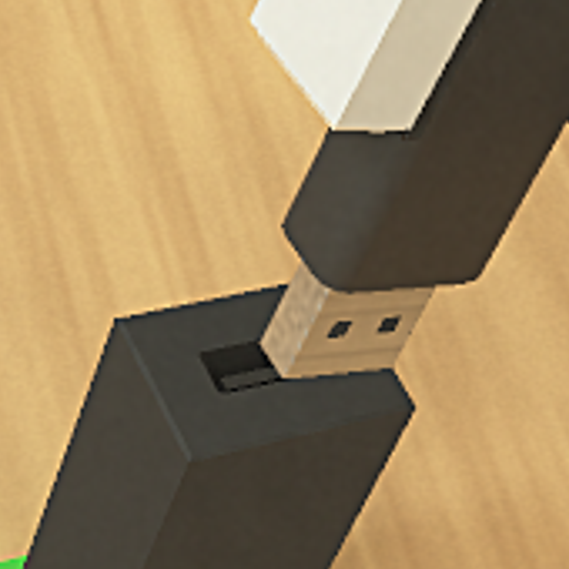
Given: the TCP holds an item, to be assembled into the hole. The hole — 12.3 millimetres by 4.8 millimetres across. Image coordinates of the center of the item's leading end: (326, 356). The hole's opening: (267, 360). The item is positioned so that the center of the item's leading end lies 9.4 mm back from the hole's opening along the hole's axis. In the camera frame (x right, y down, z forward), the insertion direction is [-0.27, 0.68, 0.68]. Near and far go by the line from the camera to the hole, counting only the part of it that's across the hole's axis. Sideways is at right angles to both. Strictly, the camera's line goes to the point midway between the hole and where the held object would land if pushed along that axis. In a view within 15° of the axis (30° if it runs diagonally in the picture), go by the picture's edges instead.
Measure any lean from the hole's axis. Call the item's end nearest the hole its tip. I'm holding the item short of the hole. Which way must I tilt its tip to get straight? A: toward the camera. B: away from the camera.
B
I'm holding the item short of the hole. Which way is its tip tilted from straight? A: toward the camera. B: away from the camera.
A
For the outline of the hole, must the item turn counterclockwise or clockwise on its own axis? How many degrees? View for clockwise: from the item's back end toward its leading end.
0°
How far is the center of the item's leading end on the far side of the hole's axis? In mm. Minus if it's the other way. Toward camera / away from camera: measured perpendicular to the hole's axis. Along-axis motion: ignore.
-5.1
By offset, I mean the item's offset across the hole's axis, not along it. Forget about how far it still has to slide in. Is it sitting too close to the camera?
Yes
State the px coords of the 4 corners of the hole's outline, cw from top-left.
(197, 353), (313, 327), (336, 368), (219, 395)
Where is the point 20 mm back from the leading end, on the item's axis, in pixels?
(418, 180)
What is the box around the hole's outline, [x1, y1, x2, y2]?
[197, 327, 336, 395]
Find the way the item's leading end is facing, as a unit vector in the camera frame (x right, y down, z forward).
[-0.36, 0.77, 0.53]
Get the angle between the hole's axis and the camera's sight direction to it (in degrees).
42°
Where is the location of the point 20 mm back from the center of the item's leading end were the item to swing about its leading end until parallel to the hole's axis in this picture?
(399, 204)
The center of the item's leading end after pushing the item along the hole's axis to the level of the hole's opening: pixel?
(294, 421)
